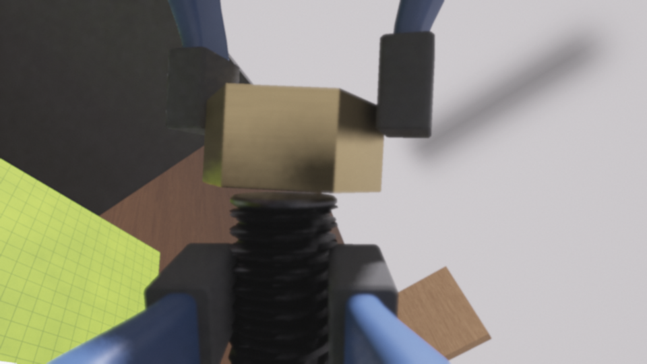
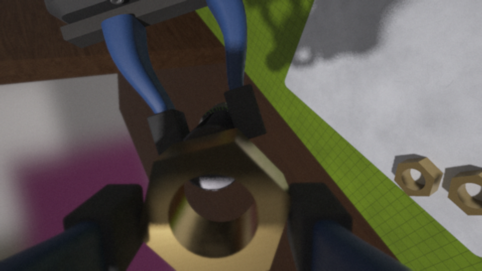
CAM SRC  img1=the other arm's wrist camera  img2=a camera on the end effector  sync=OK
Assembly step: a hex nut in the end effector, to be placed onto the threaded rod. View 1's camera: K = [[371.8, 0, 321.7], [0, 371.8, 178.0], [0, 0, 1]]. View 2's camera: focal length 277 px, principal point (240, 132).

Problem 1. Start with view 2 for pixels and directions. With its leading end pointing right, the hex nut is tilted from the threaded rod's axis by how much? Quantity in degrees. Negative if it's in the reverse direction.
1
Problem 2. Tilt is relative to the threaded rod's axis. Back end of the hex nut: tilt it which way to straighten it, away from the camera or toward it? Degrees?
Toward the camera, 2°
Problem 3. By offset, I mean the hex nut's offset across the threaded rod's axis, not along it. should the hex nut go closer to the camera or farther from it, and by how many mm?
closer to the camera, 9.3 mm
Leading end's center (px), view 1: (290, 187)
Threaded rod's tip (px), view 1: (284, 195)
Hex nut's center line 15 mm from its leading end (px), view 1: (293, 126)
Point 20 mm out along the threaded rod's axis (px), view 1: (285, 102)
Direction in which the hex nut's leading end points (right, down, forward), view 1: [-0.05, 1.00, 0.01]
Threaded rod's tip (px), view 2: (211, 158)
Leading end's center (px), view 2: (220, 188)
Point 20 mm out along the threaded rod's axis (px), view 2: (204, 177)
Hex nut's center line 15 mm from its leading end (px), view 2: (215, 208)
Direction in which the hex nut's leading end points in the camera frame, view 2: [0.02, -0.19, 0.98]
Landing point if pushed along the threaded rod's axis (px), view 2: (220, 187)
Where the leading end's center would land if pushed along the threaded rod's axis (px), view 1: (290, 191)
